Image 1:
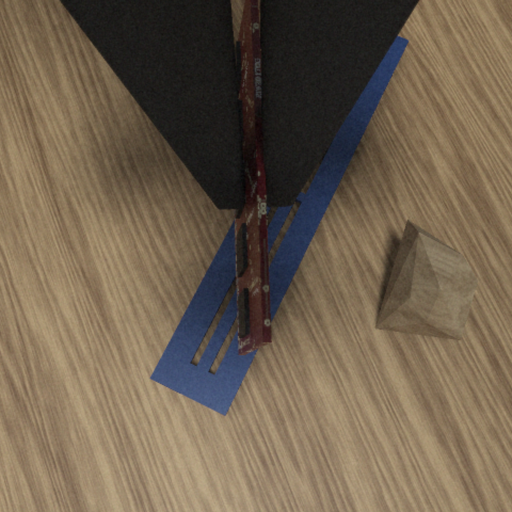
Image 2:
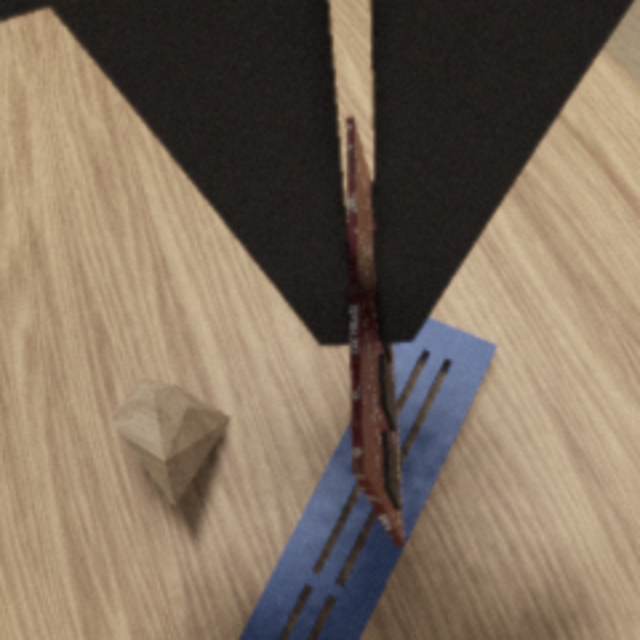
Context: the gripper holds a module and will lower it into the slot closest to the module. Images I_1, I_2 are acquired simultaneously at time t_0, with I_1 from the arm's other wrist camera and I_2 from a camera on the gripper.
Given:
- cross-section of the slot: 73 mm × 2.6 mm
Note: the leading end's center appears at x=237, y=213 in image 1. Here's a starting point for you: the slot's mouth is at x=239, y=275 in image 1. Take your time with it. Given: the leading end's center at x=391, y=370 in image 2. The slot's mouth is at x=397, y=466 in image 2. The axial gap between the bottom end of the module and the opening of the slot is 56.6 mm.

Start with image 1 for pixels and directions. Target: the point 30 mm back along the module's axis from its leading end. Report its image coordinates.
x=255, y=162
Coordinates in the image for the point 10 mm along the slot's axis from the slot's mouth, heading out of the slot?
x=239, y=266
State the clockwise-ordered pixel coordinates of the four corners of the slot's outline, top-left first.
x=278, y=192, x=284, y=195, x=197, y=364, x=190, y=361
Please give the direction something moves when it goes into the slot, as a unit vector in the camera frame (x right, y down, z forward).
[-0.02, 0.22, 0.97]
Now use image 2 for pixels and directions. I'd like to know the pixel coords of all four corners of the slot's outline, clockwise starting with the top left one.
x=444, y=359, x=452, y=362, x=344, y=585, x=335, y=580
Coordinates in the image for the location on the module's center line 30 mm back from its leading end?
x=359, y=274
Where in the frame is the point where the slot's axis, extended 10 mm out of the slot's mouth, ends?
x=396, y=454
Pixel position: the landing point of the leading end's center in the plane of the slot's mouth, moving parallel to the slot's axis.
x=396, y=459
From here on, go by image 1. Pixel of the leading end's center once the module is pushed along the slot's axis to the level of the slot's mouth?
x=240, y=280
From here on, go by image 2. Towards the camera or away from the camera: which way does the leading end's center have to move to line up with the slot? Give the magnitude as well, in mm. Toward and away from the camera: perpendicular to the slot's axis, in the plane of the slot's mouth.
towards, 2 mm
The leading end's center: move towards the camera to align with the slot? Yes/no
yes
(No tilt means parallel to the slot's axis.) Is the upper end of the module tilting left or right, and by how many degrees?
Left, 8 degrees
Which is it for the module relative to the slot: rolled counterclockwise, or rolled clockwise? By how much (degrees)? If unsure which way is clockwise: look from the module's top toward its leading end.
counterclockwise, 28°
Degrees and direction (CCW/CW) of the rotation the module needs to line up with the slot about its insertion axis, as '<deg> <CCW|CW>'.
28 CW
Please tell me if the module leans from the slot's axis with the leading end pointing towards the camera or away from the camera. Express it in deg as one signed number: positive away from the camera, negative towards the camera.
-6
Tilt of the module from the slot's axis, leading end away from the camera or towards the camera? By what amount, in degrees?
towards, 6°
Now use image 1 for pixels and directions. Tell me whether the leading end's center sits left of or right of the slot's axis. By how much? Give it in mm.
0 mm
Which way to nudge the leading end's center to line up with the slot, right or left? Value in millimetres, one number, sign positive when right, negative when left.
0
